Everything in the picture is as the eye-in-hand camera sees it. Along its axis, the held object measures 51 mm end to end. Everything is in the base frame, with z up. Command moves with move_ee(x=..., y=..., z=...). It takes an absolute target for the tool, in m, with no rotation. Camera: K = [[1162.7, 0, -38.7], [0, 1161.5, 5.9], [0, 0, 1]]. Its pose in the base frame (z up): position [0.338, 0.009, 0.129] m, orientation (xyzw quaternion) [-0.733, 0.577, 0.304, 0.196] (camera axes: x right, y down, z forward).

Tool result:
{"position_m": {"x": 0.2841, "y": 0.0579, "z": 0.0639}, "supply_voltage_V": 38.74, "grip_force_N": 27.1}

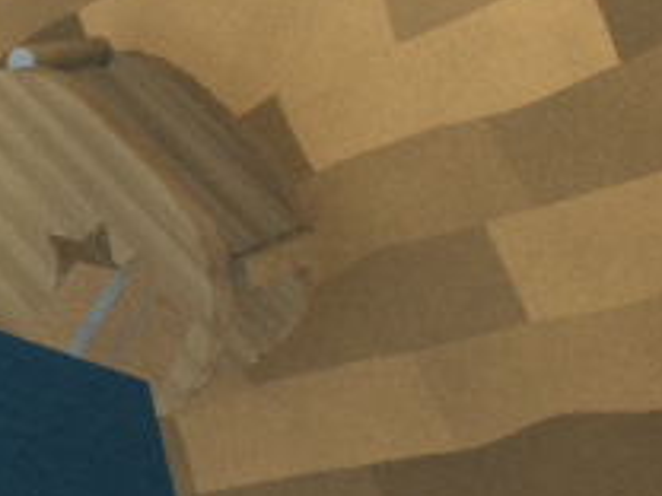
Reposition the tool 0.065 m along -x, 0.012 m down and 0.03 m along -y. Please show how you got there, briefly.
Now at {"x": 0.2841, "y": 0.0579, "z": 0.0639}
Move by {"x": -0.0650, "y": -0.0300, "z": -0.0120}
x: 0.2841 - 0.0650 = 0.2191
y: 0.0579 - 0.0300 = 0.0279
z: 0.0639 - 0.0120 = 0.0519
Final answer: move_ee(x=0.2191, y=0.0279, z=0.0519)
